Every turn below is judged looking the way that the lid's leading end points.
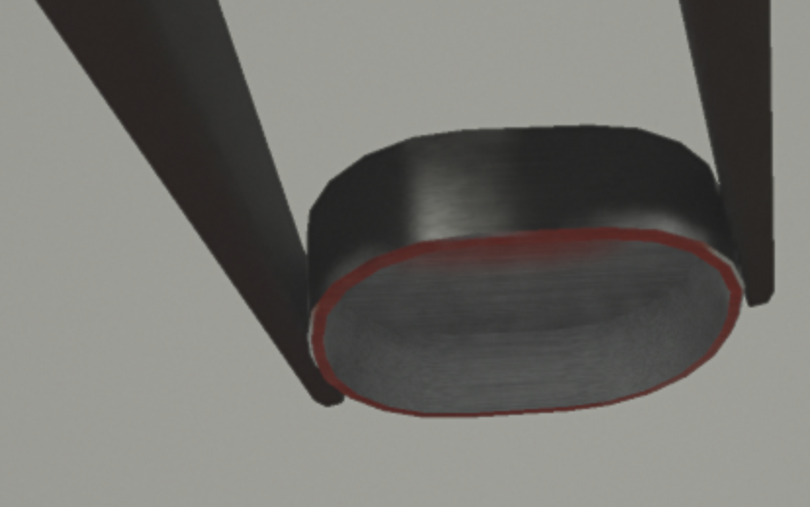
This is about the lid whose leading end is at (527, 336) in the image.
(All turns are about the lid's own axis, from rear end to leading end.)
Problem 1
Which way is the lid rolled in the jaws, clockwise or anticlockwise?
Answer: Anticlockwise

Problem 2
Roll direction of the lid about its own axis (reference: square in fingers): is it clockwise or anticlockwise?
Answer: Anticlockwise
